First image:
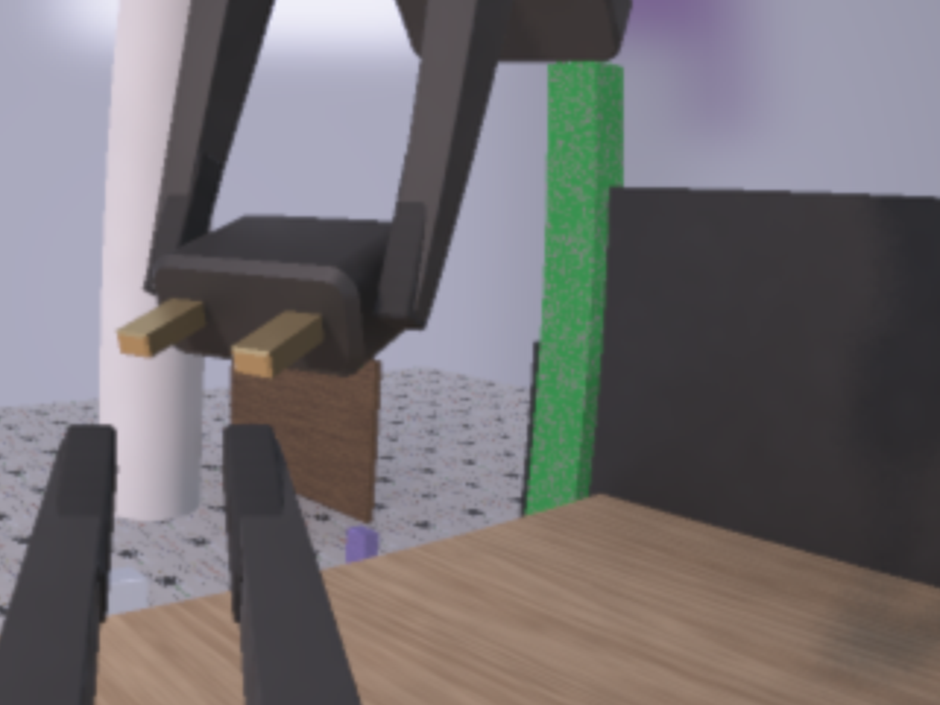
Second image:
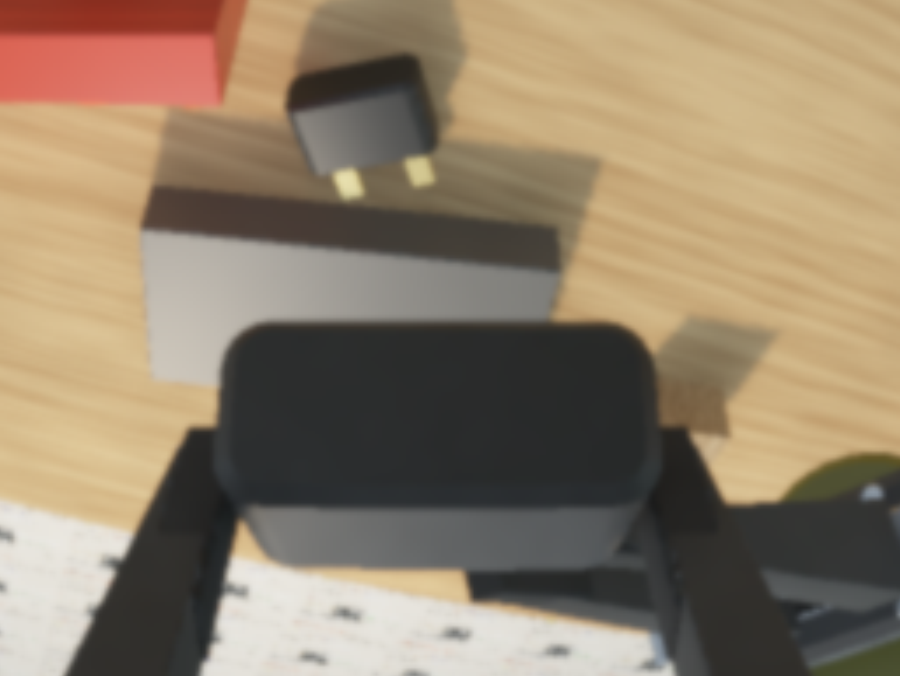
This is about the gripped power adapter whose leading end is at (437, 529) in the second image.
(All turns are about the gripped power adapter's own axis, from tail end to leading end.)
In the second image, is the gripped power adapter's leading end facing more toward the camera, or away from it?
away
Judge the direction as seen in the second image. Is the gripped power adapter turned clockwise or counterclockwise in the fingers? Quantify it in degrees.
0 degrees
